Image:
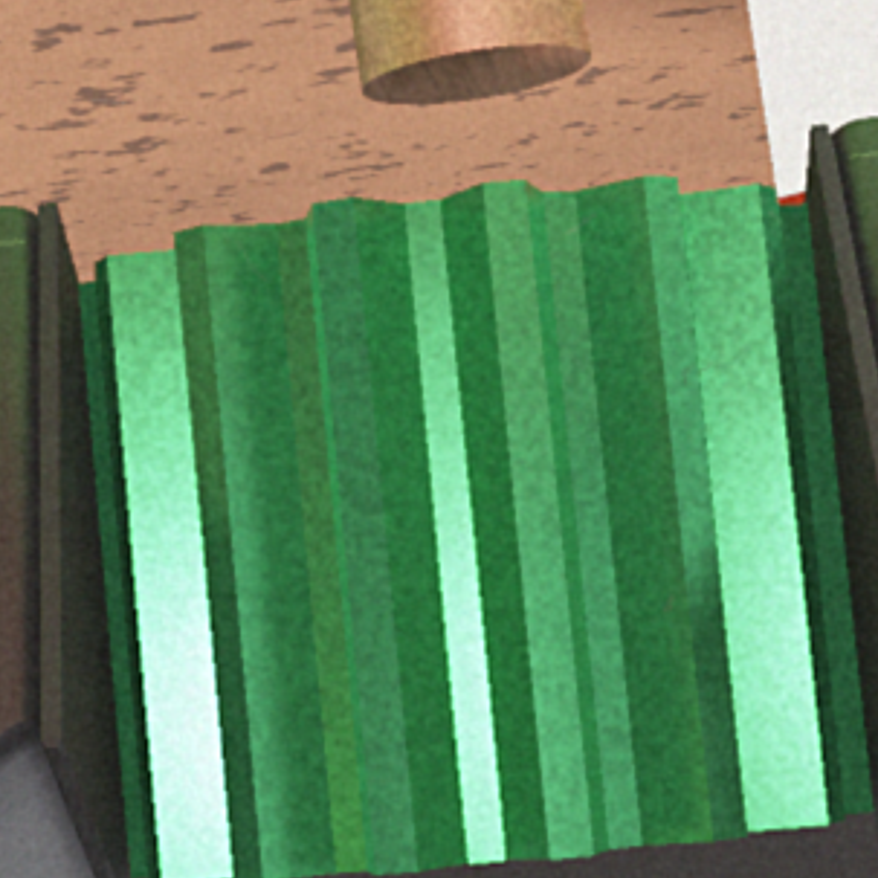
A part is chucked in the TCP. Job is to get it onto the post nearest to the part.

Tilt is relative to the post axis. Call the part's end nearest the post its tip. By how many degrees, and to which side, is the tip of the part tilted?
2° to the right
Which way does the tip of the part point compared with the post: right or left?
Right
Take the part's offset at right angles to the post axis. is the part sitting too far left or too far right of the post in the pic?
too far left
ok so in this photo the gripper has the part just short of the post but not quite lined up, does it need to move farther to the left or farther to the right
farther to the right
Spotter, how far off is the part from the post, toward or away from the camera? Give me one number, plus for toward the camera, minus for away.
-1.4 mm
